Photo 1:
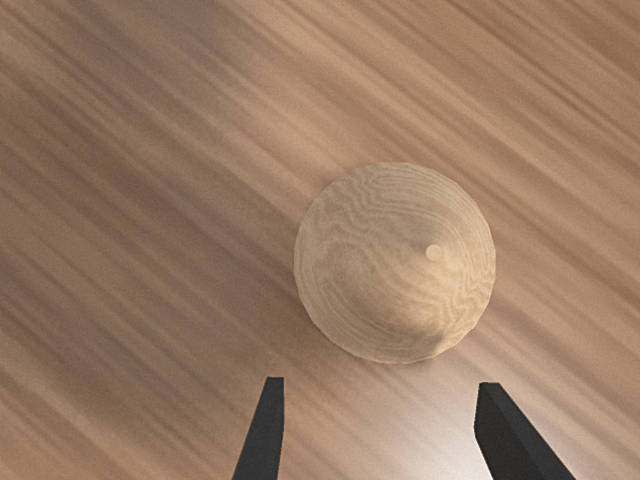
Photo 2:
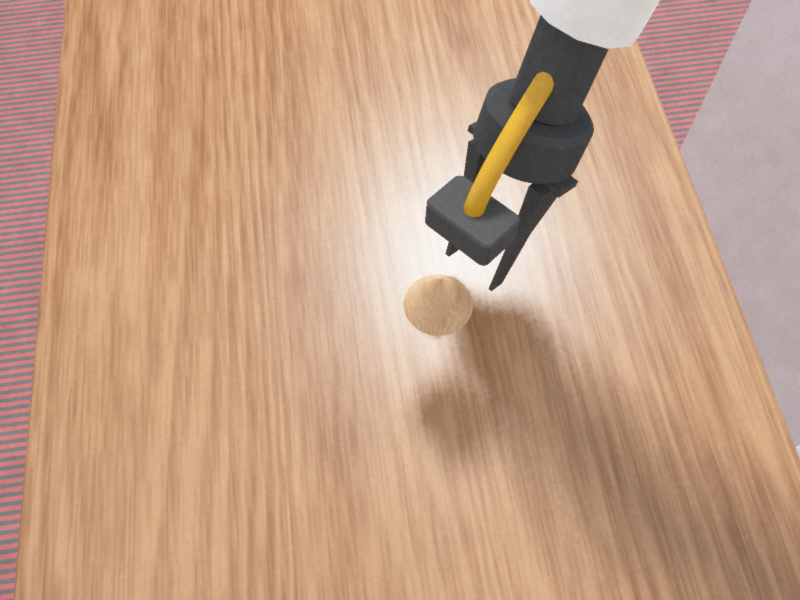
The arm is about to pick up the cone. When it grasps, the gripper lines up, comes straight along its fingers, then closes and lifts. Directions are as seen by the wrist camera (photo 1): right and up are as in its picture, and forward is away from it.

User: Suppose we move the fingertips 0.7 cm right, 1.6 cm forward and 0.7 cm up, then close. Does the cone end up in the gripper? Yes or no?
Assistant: No
